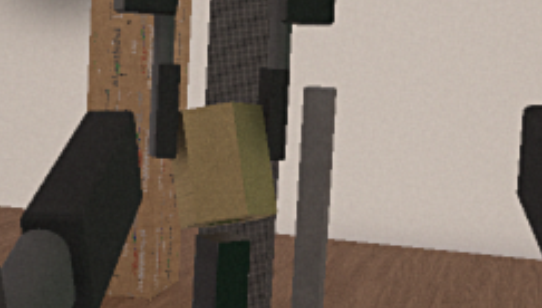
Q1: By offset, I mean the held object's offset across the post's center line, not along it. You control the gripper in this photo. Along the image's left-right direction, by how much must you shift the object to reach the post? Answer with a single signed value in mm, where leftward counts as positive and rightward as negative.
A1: +1.5 mm

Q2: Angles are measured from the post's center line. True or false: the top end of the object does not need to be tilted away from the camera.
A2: True

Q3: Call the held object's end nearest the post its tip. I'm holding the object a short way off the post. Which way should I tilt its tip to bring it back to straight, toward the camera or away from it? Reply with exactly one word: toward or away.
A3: away

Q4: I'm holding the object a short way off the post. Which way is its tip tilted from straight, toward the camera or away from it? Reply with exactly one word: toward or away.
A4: toward

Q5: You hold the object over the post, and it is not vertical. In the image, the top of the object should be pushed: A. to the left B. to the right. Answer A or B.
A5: B
